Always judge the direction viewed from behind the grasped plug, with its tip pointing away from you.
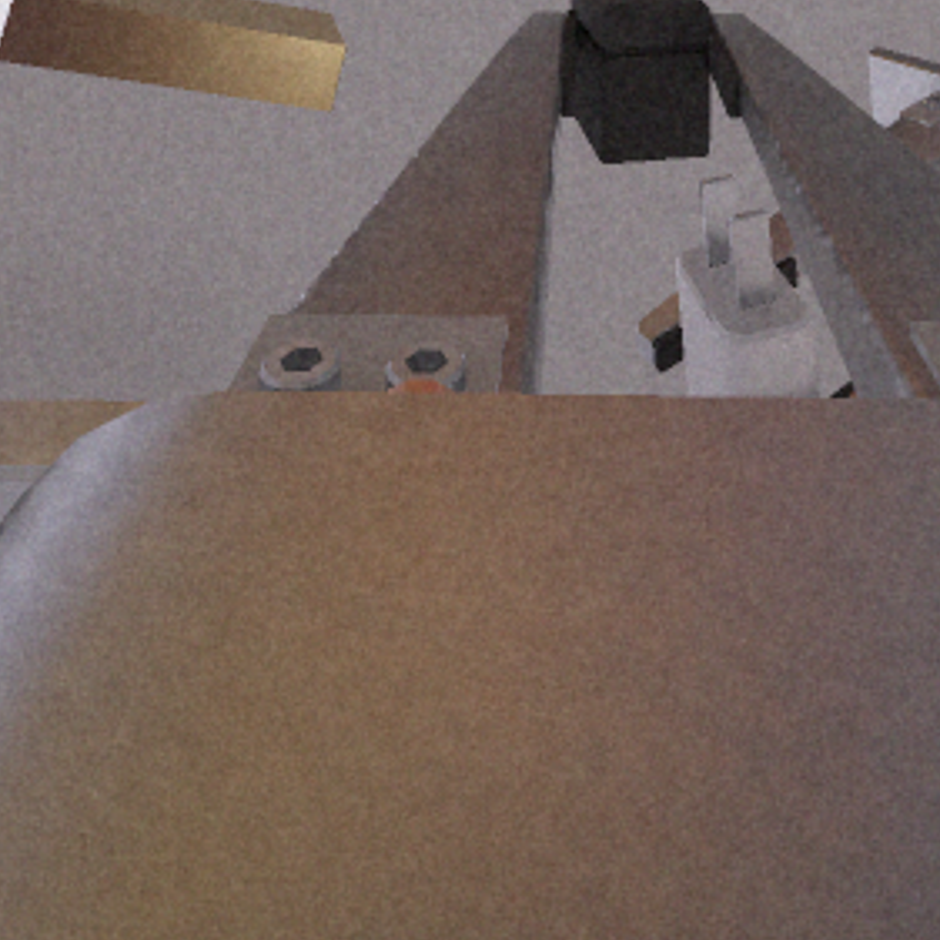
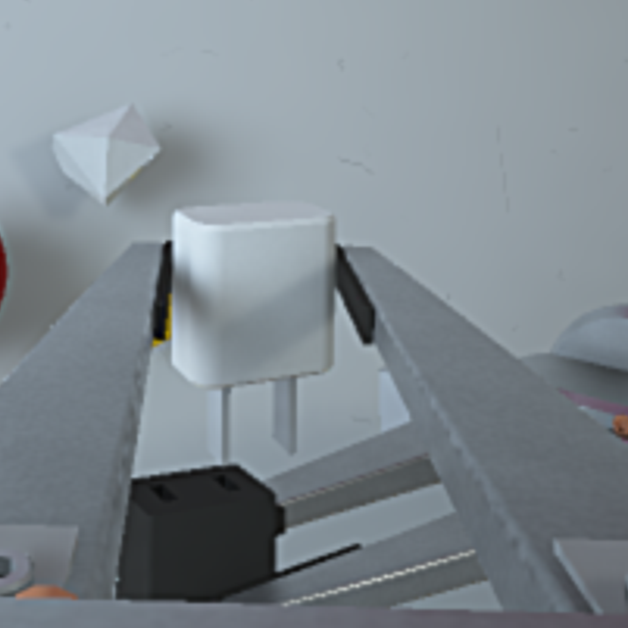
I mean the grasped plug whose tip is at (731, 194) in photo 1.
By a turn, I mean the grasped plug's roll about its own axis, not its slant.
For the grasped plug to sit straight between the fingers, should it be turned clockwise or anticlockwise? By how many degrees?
Clockwise, 22°
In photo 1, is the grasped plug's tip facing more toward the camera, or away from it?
Toward
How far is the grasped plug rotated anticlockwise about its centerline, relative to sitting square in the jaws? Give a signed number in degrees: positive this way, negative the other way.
22
